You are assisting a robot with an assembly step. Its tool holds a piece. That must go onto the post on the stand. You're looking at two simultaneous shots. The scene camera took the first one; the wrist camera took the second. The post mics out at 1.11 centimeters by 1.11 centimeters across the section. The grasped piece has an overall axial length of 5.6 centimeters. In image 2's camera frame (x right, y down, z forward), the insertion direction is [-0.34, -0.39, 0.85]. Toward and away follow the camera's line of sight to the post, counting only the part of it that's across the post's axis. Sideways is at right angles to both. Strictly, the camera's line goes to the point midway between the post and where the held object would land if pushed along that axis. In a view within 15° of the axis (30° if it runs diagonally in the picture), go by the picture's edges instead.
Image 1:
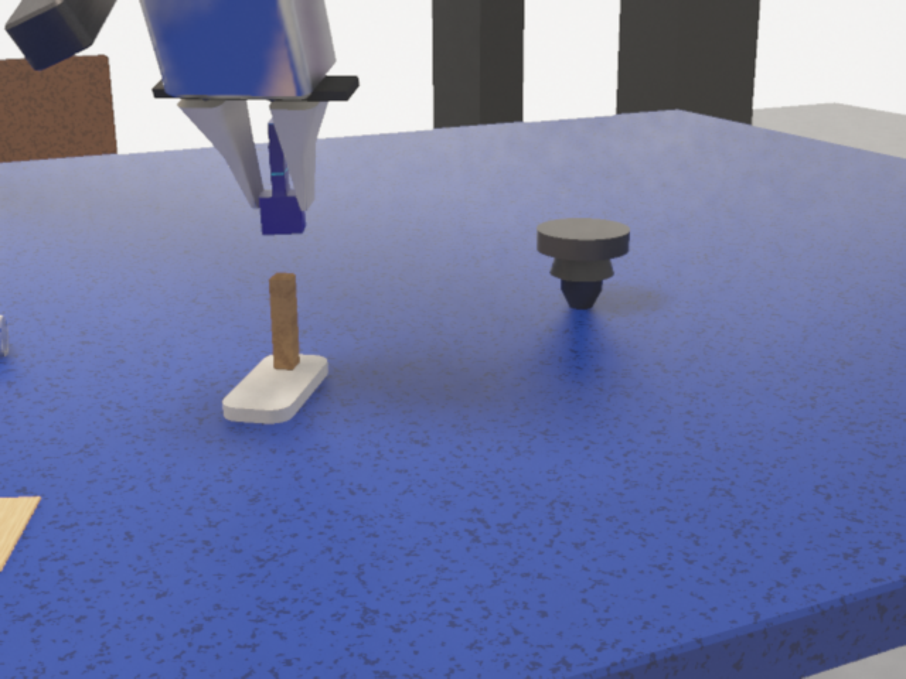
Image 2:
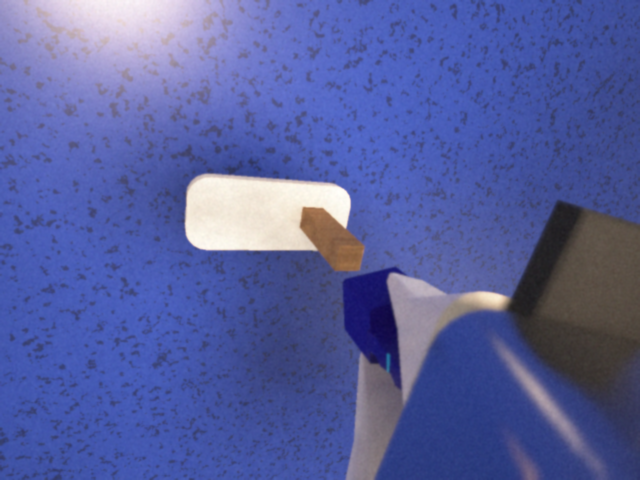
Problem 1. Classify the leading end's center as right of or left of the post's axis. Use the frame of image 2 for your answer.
Left
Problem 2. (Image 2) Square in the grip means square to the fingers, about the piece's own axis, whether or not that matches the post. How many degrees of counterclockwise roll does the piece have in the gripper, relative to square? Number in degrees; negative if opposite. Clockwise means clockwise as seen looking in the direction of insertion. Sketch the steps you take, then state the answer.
Across its leading end, its midline runs from (343, 306) to (397, 291)
Square in the fingers, that would run from (344, 296) to (395, 300)
So it's rolled about 20° counterclockwise
Final answer: 20
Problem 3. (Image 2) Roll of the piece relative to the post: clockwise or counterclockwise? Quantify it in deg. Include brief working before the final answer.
Across its leading end, its midline runs from (343, 306) to (397, 291)
Matched to the post, that would run from (343, 300) to (396, 297)
So it's rolled about 13° counterclockwise
Final answer: 13° counterclockwise
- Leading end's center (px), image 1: (284, 230)
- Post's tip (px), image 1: (282, 274)
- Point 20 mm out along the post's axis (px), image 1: (280, 237)
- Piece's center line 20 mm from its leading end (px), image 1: (281, 191)
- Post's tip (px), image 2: (351, 259)
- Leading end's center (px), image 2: (370, 298)
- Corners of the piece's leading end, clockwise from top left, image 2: (341, 279), (397, 265), (396, 316), (344, 331)
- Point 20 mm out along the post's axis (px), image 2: (373, 283)
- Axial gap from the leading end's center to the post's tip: 24.3 mm
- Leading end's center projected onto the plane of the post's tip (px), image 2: (343, 267)
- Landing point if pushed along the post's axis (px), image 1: (286, 276)
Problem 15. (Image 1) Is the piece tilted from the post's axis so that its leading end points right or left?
Right
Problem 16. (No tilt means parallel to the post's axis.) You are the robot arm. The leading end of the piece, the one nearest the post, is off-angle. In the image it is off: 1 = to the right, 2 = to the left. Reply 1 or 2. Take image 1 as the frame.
1
